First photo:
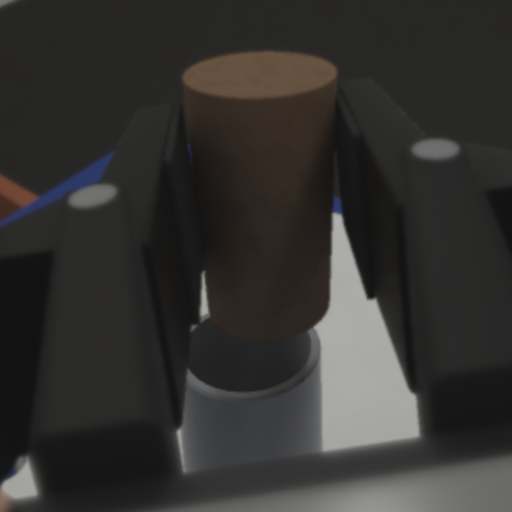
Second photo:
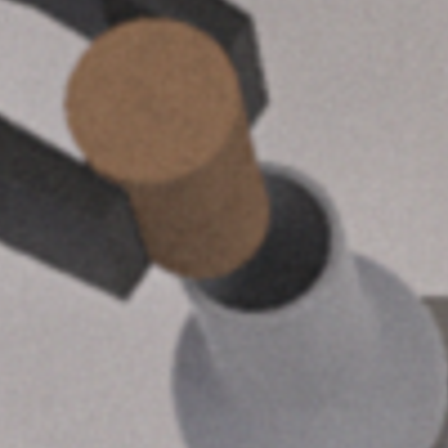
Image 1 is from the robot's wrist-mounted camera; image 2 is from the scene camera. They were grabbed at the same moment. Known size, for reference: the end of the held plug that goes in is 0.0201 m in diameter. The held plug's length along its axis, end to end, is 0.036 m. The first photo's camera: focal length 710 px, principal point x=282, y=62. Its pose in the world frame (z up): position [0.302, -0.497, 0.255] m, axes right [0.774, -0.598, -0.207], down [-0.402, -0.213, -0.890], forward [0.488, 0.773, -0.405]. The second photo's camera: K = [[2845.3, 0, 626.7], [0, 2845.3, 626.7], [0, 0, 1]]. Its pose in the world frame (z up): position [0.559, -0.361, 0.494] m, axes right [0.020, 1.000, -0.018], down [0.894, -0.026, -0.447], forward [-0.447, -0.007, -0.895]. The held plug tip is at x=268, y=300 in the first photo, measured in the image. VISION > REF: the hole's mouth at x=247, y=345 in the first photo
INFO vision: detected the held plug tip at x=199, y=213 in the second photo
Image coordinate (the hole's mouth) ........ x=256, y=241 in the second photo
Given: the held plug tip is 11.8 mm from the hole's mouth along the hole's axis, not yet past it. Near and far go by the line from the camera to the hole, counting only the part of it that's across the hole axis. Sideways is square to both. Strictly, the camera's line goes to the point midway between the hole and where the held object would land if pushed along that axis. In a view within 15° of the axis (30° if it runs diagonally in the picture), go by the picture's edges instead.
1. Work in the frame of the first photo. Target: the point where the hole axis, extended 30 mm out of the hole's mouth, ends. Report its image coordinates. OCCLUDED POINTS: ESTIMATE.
x=239, y=178
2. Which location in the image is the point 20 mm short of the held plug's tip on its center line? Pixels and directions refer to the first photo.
x=264, y=181
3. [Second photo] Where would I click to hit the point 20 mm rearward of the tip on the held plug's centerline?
x=174, y=154
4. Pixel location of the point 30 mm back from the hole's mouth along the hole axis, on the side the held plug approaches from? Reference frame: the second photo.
x=223, y=155
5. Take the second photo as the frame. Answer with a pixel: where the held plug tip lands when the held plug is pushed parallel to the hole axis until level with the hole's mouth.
x=212, y=245
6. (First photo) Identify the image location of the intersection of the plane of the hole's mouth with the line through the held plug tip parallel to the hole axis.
x=271, y=364
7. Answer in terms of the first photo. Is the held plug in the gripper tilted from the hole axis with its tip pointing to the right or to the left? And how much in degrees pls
0.0 deg
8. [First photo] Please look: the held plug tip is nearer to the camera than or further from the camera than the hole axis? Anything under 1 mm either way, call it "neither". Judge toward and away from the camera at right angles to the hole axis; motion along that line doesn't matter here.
nearer
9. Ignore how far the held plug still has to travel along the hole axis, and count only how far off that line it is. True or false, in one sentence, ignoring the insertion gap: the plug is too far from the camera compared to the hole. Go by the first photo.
False, it is not too far from the camera.
